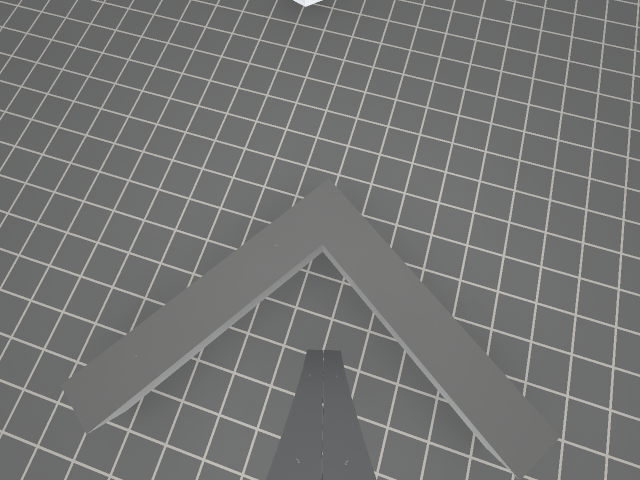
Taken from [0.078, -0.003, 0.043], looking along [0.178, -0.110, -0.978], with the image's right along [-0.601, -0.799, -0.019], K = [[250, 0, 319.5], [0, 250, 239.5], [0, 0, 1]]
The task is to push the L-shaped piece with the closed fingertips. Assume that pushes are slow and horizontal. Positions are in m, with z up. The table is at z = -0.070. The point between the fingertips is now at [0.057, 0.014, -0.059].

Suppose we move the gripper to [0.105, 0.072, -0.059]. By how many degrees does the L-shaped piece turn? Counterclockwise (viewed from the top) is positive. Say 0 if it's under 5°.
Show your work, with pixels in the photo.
The push goes from [323, 368] to [125, 357].
In the photo, it goes mostly left.
The center of mass is at [312, 309].
The push's line passes below the center of mass.
Pushing left, below the center of mass, turns it clockwise.
Answer: -13

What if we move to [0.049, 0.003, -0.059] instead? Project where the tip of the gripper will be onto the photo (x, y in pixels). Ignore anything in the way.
[357, 367]

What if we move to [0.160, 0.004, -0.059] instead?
[202, 156]
